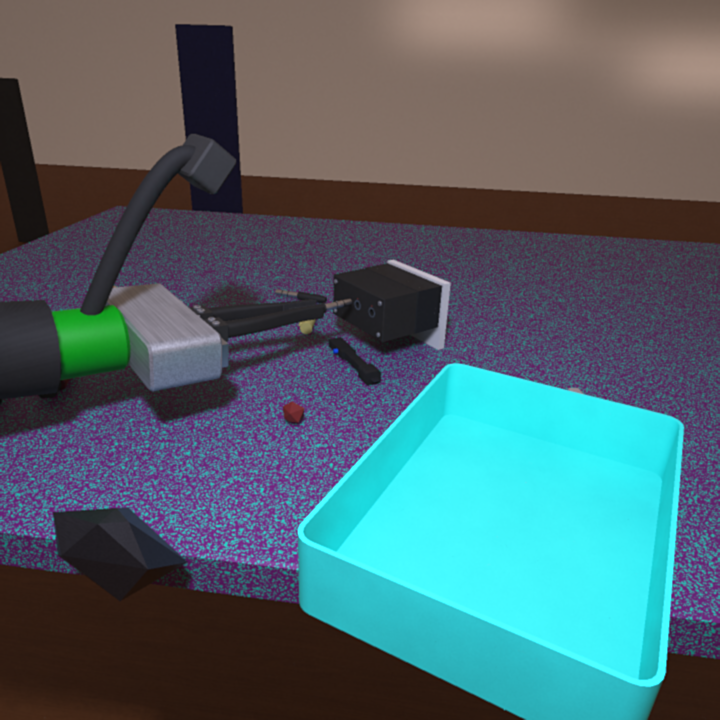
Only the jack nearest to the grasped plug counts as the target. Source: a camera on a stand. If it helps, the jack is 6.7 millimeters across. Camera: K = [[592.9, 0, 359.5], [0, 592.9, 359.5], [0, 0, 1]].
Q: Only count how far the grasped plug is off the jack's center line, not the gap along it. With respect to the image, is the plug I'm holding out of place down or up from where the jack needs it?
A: up

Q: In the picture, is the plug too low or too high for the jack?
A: It's too high in the picture.

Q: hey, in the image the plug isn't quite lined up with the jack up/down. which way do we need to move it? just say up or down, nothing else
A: down
